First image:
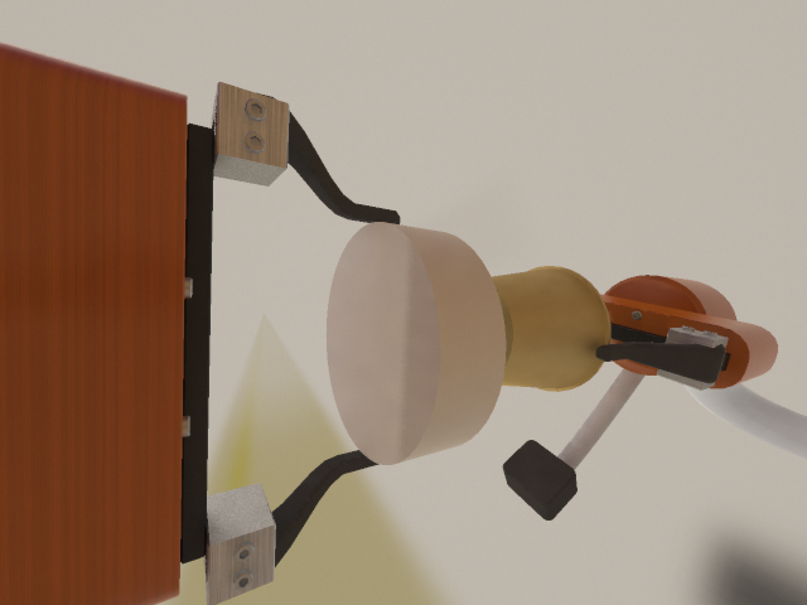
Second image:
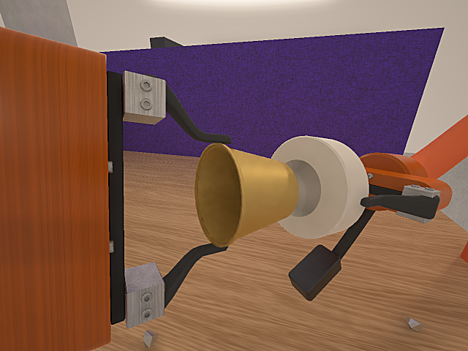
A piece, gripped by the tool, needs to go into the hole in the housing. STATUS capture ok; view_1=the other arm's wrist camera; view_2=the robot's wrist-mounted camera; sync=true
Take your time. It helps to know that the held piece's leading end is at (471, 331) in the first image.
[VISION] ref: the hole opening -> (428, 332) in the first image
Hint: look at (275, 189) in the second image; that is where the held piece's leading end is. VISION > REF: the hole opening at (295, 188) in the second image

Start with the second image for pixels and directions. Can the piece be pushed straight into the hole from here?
Yes. It's lined up and straight, so guide it straight in.
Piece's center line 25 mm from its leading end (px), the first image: (510, 329)
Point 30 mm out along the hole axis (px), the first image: (482, 330)
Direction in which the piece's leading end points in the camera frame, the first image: [-0.84, -0.01, -0.54]
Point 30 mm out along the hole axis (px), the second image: (267, 190)
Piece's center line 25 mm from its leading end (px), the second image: (248, 191)
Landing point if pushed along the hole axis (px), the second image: (295, 188)
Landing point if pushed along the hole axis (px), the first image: (428, 333)
